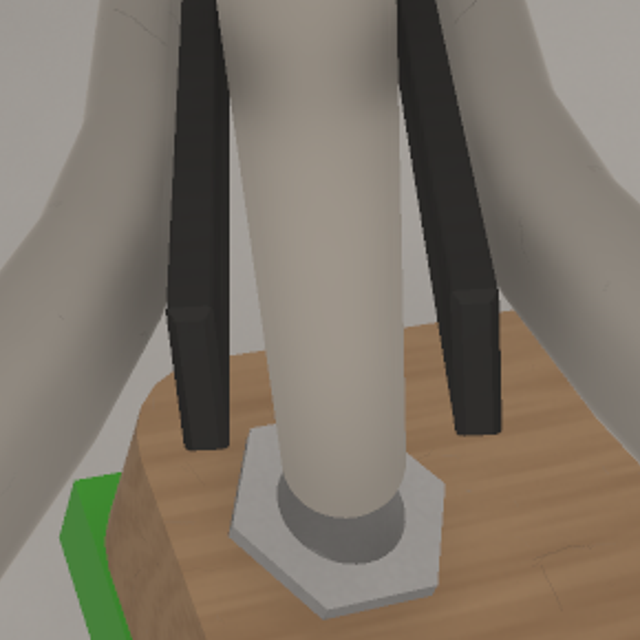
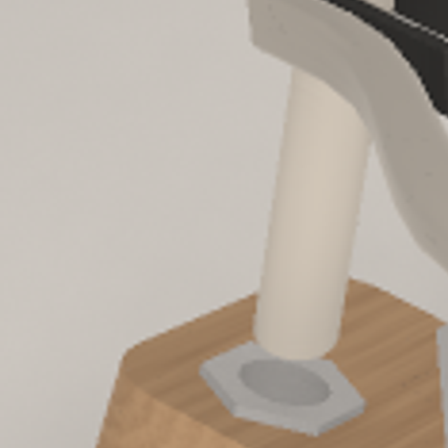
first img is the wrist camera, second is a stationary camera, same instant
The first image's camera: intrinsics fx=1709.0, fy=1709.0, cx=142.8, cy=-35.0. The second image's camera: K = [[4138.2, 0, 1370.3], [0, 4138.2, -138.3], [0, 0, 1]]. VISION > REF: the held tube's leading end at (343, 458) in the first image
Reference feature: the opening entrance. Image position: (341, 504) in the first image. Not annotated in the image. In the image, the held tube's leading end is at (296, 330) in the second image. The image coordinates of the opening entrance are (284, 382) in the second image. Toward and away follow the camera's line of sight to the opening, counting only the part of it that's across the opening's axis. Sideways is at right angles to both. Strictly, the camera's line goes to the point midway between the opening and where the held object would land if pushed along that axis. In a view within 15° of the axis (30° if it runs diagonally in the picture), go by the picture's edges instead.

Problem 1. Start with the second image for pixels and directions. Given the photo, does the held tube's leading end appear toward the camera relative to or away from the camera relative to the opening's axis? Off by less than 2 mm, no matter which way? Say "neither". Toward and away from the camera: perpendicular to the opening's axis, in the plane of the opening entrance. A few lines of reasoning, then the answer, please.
The second image: tip at (296, 330), opening at (284, 382)
The first image: tip at (343, 458), opening at (341, 504)
Let g be the gap along the axis, d the offset away from the second image's camera, and s the offset to the right in the second image
s ≈ -0.7 mm
In the second image it looks 7.5 mm out along the axis: 0.89 g + 0.45 d = 7.5
In the first image it looks 4.0 mm out along the axis: 0.6 g + 0.75 d - 0.27 s = 4.0
Solving: g = 9.8 mm, d = -2.8 mm
=> Toward
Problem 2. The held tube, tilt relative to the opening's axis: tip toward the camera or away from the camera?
Away
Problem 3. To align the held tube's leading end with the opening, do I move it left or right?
Right
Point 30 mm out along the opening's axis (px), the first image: (424, 315)
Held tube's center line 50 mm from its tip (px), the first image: (319, 159)
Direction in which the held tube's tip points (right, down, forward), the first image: [0.12, 0.66, 0.74]
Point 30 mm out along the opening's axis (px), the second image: (341, 201)
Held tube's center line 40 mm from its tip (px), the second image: (328, 124)
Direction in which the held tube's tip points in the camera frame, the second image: [-0.26, 0.78, 0.57]
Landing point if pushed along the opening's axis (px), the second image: (277, 389)
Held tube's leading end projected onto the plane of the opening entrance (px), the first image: (319, 515)
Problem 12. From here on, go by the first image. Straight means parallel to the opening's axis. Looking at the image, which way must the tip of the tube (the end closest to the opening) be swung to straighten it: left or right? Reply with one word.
left
